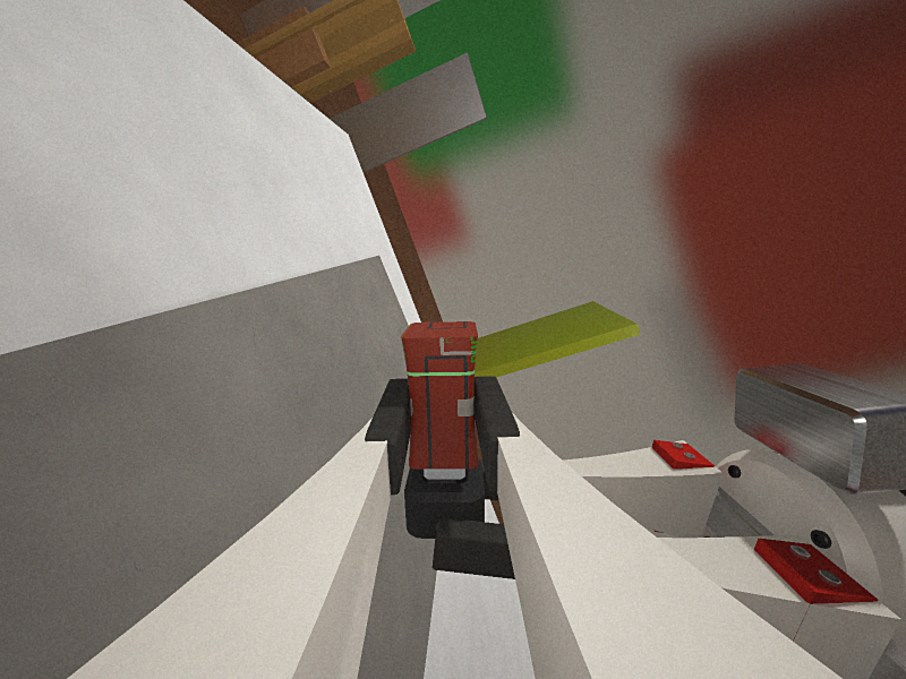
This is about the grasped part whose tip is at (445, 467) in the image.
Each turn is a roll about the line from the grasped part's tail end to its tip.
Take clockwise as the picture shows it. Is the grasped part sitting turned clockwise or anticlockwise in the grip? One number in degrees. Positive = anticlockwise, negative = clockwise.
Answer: -3
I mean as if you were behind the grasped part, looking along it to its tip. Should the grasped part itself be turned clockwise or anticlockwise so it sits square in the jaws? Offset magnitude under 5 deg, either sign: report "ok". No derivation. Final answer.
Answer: ok
